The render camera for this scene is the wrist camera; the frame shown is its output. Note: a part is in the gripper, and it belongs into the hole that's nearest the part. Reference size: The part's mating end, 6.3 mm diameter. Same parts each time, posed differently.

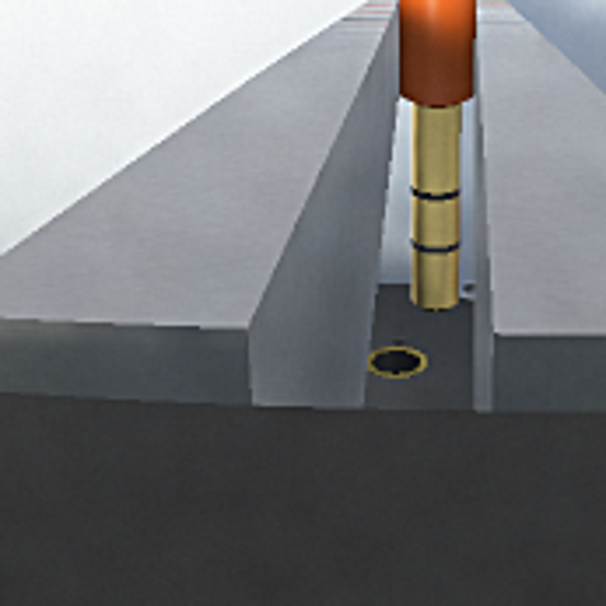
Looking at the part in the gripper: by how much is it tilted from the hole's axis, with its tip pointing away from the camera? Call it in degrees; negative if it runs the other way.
0
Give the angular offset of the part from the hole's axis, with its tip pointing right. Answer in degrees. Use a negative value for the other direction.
0

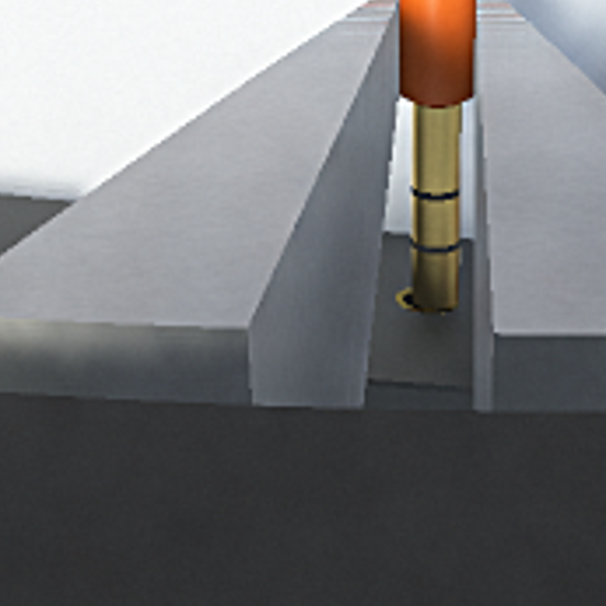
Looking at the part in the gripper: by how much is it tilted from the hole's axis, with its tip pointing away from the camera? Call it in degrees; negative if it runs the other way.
+3
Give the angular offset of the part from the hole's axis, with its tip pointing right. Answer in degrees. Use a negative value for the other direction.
+4
